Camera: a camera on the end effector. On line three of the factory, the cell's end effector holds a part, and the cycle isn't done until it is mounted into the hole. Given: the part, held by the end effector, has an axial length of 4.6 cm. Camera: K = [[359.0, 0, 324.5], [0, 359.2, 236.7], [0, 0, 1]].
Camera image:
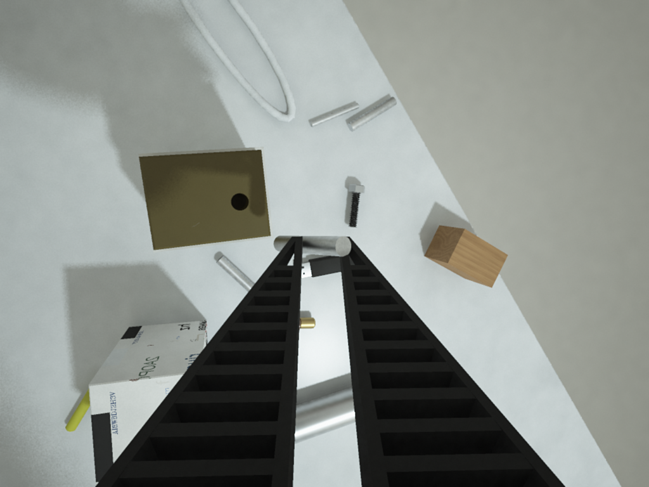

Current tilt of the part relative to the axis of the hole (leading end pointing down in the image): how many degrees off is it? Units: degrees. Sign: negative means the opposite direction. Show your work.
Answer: Leading end at (280, 243)
30 mm back along its center line: (318, 245)
If it were straight, that would be at (292, 253)
The difference has a component of 6.3 px up in the image
At about 2.48 px/mm, that's 6.3 / 2.48 = 2.5 mm
Its back end leans asin(2.5 / 30) = 5° that way, so its leading end points down in the image
Answer: 5
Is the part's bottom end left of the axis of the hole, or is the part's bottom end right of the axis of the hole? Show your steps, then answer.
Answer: Leading end at (280, 243), hole at (239, 201)
Gap along the axis ≈ 23.1 mm
Pushed straight in, it lands at (273, 238)
Its miss has a component of 33.1 px right
Scale that way ≈ 1.93 px/mm
Offset = 33.1 / 1.93 = 17.2 mm
Answer: right
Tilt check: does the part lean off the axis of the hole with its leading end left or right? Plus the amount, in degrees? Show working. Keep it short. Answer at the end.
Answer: Leading end at (280, 243)
30 mm back along its center line: (318, 245)
If it were straight, that would be at (292, 253)
The difference has a component of 26.9 px right
At about 2.45 px/mm, that's 26.9 / 2.45 = 11.0 mm
Its back end leans asin(11.0 / 30) = 22° that way, so its leading end points left
Answer: 22 deg left
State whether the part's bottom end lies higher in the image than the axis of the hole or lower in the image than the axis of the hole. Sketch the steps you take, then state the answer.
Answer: Leading end at (280, 243), hole at (239, 201)
Gap along the axis ≈ 23.1 mm
Pushed straight in, it lands at (273, 238)
Its miss has a component of 36.8 px down in the image
Scale that way ≈ 1.91 px/mm
Offset = 36.8 / 1.91 = 19.3 mm
Answer: lower
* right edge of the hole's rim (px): (248, 201)
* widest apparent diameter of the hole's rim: 18 px
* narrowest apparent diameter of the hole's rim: 17 px
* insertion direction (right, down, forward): [-0.28, -0.11, 0.95]
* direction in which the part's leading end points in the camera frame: [-0.61, -0.01, 0.79]
